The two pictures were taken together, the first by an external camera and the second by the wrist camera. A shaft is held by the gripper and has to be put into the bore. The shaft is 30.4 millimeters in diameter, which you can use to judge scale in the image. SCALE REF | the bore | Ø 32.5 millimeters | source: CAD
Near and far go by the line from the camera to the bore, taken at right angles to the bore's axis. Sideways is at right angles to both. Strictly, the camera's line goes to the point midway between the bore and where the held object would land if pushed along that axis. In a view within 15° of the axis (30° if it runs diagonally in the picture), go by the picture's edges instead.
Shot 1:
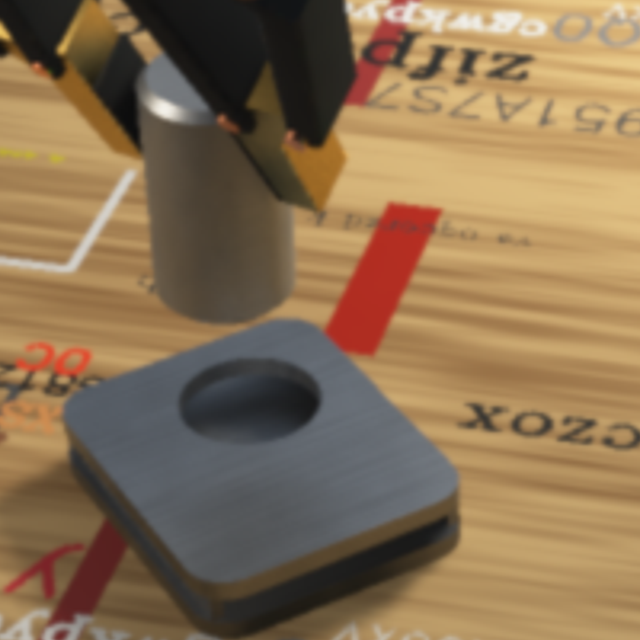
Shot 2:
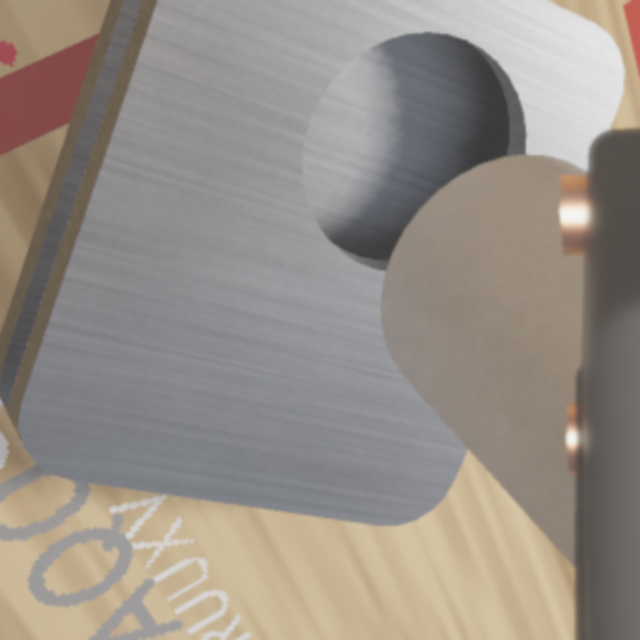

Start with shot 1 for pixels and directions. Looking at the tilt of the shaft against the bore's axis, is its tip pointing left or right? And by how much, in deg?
2° left

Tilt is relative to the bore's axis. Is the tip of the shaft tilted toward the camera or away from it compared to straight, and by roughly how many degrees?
Away from the camera, 2°

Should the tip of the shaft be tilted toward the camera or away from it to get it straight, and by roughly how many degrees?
Toward the camera, 2°

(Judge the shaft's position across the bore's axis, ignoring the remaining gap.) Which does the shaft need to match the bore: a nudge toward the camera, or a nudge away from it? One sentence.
It needs a nudge away from the camera.

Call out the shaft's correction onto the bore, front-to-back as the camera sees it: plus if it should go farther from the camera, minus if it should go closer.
+6.8 mm
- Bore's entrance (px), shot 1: [249, 400]
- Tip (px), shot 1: [225, 287]
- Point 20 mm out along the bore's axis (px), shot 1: [242, 327]
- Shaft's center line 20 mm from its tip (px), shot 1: [220, 209]
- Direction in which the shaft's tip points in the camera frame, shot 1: [0.00, 0.70, 0.71]
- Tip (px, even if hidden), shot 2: [500, 279]
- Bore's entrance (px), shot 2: [419, 157]
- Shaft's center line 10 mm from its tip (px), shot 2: [543, 318]
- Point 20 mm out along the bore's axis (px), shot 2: [490, 206]
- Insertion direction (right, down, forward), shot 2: [-0.51, -0.45, 0.73]
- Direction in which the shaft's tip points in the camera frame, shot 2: [-0.50, -0.50, 0.71]
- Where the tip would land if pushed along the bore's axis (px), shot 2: [371, 180]
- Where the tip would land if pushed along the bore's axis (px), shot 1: [239, 419]

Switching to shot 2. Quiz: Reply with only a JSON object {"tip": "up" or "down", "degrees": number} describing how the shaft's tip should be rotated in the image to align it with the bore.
{"tip": "down", "degrees": 3}

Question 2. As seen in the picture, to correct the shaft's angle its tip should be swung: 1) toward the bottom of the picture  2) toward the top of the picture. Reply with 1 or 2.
1
